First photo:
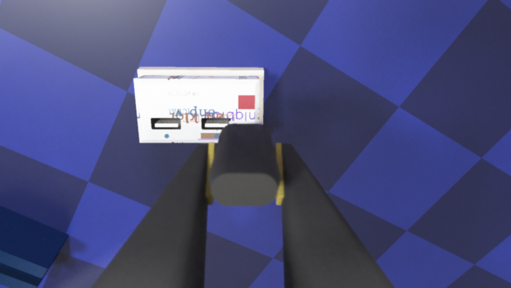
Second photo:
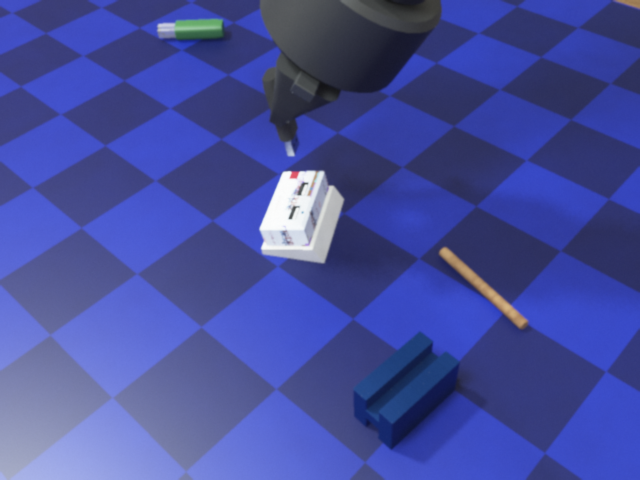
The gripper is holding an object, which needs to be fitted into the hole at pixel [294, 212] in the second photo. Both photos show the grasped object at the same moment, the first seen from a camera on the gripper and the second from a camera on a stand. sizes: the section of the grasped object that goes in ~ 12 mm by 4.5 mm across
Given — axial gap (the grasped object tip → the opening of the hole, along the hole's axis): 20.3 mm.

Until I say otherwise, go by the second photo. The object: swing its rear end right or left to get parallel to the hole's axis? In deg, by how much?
0.4° left
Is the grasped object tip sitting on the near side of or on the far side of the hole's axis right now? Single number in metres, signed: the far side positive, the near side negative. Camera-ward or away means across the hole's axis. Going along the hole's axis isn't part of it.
0.032
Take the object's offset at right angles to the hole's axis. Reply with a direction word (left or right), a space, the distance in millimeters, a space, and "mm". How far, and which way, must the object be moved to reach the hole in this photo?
left 12 mm
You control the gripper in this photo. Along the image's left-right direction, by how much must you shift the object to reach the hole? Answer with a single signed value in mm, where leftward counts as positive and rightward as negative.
+12 mm
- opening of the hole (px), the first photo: [165, 123]
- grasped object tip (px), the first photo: [245, 126]
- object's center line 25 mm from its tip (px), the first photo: [245, 148]
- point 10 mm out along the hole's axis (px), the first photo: [160, 129]
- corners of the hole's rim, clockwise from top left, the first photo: [150, 117], [180, 117], [181, 129], [151, 129]
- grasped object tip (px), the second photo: [293, 149]
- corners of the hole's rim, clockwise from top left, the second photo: [292, 205], [300, 205], [295, 220], [287, 220]
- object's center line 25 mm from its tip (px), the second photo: [283, 115]
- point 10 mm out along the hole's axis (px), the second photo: [289, 200]
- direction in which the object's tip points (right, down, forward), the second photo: [0.22, 0.70, 0.68]
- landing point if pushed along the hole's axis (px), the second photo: [302, 175]
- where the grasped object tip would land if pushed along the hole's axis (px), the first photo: [245, 114]
